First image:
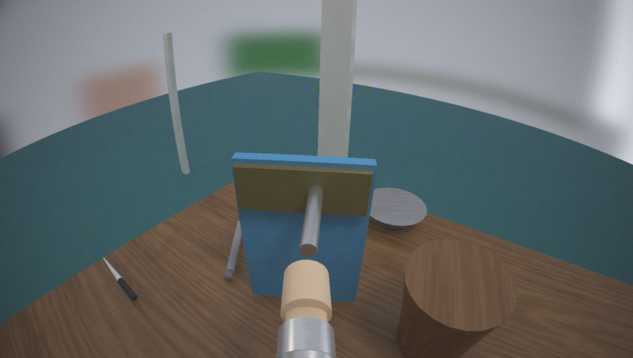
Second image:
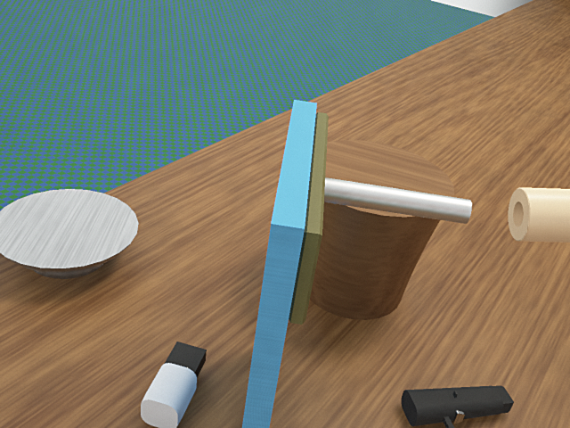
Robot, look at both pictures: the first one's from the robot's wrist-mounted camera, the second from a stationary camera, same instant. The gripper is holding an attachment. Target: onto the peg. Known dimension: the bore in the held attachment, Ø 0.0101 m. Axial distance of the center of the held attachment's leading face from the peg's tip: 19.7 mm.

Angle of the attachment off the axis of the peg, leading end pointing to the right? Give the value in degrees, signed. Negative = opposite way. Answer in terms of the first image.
-4.7
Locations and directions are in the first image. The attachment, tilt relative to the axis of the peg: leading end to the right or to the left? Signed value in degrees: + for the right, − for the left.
-4.7
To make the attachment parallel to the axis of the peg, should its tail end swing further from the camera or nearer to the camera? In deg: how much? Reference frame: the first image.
5.6 degrees further
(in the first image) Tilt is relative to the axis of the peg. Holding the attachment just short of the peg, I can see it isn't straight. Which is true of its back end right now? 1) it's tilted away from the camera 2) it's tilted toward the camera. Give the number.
2
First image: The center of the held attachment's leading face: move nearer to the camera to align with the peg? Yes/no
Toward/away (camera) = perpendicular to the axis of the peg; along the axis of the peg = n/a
No
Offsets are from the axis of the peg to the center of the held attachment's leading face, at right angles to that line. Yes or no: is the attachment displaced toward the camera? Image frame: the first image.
Yes
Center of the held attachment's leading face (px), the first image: [306, 276]
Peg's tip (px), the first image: [308, 250]
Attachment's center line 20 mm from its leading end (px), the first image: [306, 307]
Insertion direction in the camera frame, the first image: [0.07, -0.49, 0.87]
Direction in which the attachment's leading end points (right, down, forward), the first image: [-0.02, -0.41, 0.91]
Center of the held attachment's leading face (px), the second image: [518, 214]
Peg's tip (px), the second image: [467, 211]
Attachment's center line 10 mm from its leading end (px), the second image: [543, 215]
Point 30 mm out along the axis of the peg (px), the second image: [542, 223]
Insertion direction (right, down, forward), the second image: [-0.99, -0.15, 0.02]
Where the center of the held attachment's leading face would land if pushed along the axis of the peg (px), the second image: [468, 206]
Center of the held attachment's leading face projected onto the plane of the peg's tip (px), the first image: [309, 248]
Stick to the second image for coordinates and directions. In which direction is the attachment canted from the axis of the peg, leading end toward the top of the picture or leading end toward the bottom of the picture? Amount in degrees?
7.0 degrees down
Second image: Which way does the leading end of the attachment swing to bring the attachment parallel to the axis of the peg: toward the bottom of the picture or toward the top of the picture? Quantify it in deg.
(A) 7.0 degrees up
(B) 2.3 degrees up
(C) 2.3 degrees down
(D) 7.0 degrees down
A
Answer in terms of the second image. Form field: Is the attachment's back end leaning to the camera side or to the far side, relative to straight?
The back end leans 2.1° to the far side.
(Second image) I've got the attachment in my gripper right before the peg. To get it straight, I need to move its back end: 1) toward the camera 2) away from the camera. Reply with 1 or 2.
1
